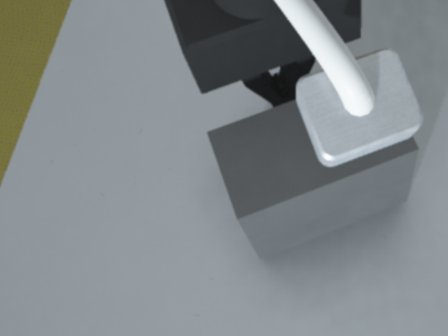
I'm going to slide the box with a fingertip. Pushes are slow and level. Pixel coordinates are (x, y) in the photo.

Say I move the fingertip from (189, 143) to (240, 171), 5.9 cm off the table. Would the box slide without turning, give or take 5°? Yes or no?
No
